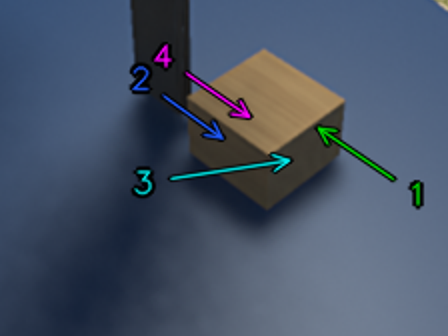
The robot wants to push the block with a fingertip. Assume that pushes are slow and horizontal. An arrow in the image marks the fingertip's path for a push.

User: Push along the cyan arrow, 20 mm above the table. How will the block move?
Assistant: It slides, and turns counterclockwise by about 20° (seen from above).
